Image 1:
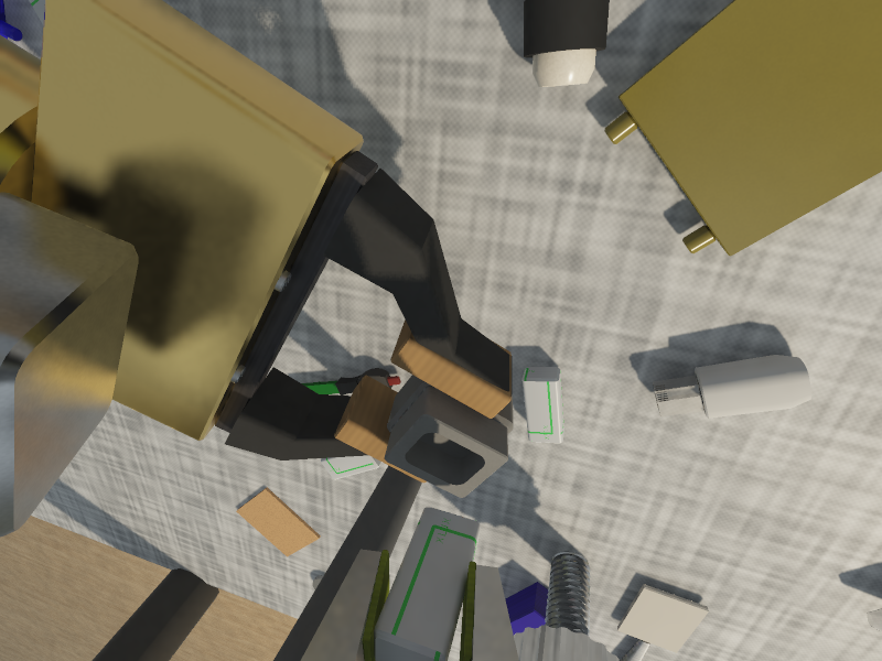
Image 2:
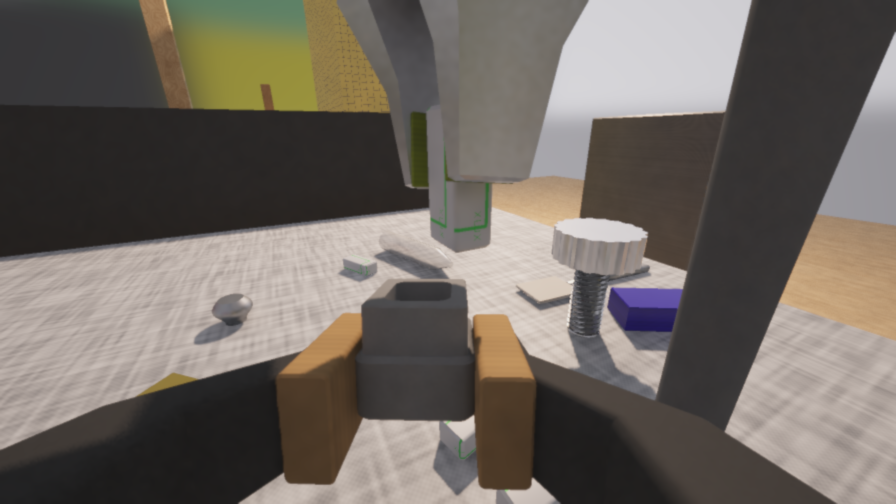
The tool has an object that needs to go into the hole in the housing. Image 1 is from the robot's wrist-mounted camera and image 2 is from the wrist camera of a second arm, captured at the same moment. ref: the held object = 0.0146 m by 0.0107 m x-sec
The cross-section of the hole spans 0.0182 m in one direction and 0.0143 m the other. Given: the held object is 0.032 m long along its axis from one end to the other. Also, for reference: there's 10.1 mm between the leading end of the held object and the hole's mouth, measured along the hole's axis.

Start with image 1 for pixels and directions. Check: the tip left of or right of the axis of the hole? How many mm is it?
right, 3.5 mm

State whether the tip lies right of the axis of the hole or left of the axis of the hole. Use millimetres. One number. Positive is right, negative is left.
3.5

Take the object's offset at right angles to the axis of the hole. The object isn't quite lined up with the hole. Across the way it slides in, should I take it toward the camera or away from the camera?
toward

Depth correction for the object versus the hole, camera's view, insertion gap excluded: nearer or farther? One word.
nearer

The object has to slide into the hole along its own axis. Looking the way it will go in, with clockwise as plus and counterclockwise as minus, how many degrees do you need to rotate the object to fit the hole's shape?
+29°

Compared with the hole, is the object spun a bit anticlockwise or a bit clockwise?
anticlockwise

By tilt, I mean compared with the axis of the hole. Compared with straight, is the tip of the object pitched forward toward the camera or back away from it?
The tip is pitched back away from the camera.

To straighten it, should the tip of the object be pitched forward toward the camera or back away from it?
The tip should be pitched forward toward the camera.

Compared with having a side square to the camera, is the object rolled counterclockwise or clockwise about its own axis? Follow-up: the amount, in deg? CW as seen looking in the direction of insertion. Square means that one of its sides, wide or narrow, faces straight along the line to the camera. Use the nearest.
counterclockwise, 8°
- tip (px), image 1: [451, 525]
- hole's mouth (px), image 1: [444, 460]
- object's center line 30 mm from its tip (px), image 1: [410, 648]
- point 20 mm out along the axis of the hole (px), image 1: [435, 532]
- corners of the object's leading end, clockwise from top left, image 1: [428, 506], [477, 521], [474, 544], [426, 529]
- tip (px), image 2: [459, 243]
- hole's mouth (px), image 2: [420, 289]
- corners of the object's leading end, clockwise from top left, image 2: [433, 239], [462, 234], [487, 247], [456, 253]
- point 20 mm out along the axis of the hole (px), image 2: [419, 203]
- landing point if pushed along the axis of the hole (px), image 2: [459, 281]
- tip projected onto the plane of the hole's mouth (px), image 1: [454, 491]

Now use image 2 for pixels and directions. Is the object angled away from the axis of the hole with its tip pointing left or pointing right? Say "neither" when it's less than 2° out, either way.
neither
